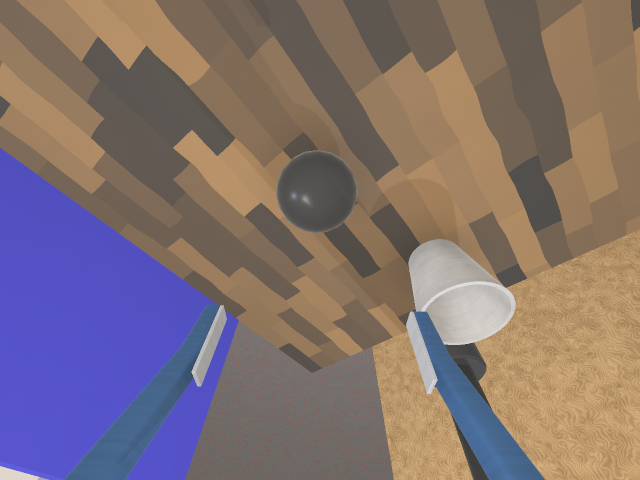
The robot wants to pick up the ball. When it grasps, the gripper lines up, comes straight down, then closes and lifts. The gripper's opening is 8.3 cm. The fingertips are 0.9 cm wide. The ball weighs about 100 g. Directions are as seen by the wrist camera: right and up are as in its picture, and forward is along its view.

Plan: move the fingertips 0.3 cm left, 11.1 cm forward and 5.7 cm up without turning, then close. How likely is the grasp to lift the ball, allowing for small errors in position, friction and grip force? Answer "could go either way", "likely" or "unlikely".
could go either way

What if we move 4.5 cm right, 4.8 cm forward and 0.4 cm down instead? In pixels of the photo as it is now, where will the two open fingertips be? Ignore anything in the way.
[323, 297] and [454, 301]

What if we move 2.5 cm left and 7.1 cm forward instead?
[225, 285] and [341, 289]

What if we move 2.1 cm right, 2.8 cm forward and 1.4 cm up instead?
[281, 273] and [429, 278]

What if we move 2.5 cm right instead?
[280, 312] and [462, 318]

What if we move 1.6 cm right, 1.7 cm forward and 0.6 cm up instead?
[268, 292] and [427, 297]

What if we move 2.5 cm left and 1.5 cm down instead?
[170, 345] and [352, 351]

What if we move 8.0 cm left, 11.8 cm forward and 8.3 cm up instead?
[182, 183] and [274, 186]
